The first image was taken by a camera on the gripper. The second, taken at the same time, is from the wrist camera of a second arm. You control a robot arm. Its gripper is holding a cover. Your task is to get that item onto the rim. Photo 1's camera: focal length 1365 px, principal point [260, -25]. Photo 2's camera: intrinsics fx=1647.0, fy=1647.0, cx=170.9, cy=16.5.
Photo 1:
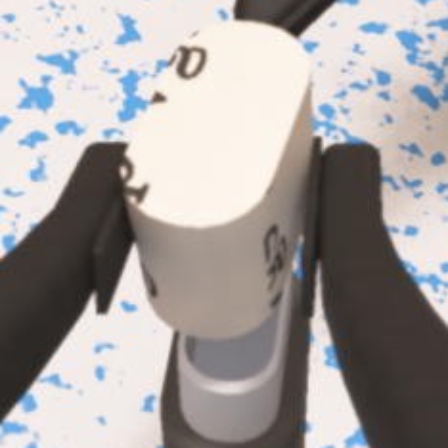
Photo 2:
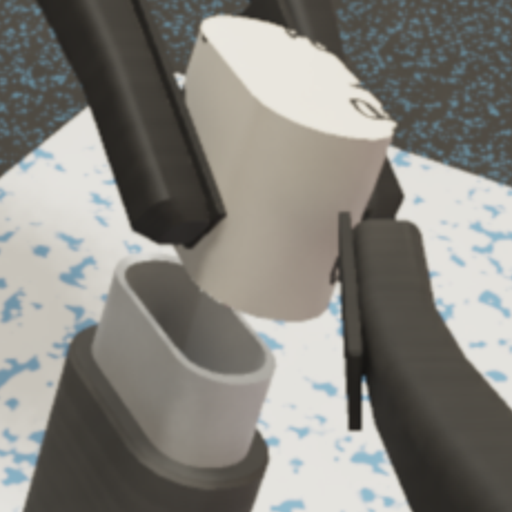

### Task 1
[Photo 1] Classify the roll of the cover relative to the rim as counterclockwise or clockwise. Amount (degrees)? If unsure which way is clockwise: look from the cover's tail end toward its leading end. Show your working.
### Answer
Across its leading end, its midline runs from [170, 220] to [297, 248]
Matched to the rim, that would run from [167, 229] to [300, 239]
So it's rolled about 10° clockwise
Answer: Clockwise, 10°
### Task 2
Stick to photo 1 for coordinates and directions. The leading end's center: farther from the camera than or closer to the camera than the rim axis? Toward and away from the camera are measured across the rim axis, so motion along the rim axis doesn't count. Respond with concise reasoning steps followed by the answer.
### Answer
Photo 1: leading end at [233, 234], rim at [236, 301]
Photo 2: leading end at [233, 250], rim at [193, 314]
Let g be the gap along the axis, d the offset away from photo 1's camera, and s the offset to the right in photo 1
s ≈ -0.3 mm
In photo 1 it looks 7.2 mm out along the axis: 0.56 g + 0.83 d = 7.2
In photo 2 it looks 7.4 mm out along the axis: 0.86 g - 0.35 d - 0.38 s = 7.4
Solving: g = 9.4 mm, d = 2.3 mm
Answer: Farther
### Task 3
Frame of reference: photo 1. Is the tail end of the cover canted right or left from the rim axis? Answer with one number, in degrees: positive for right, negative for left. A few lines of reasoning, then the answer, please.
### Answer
Leading end at [233, 234]
20 mm back along its center line: [218, 118]
If it were straight, that would be at [231, 114]
The difference has a component of 12.3 px left
At about 9.9 px/mm, that's 12.3 / 9.9 = 1.2 mm
Its tail end leans asin(1.2 / 20) = 3° that way, so its leading end points right
Answer: -3
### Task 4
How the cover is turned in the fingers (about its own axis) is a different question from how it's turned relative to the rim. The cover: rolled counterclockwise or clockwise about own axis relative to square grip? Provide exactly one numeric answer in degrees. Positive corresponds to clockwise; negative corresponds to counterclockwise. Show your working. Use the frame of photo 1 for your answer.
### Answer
Across its leading end, its midline runs from [170, 220] to [297, 248]
Square in the fingers, that would run from [166, 233] to [300, 234]
So it's rolled about 14° clockwise
Answer: 14
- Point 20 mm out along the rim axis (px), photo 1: [235, 191]
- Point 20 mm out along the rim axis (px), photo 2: [245, 150]
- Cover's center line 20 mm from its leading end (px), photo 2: [294, 75]
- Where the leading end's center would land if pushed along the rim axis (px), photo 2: [209, 326]
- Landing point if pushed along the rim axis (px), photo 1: [234, 284]
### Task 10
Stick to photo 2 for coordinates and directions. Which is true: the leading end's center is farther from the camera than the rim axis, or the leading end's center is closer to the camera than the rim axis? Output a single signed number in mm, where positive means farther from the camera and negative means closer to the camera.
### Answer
-1.4
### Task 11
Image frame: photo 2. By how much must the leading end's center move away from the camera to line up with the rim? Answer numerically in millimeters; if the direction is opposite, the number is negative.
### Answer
1.4
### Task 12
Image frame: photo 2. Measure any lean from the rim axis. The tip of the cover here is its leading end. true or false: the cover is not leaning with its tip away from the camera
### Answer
true
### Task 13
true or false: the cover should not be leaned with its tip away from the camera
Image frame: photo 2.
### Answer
false
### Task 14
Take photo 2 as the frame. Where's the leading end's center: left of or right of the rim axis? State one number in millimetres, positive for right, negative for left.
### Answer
1.9
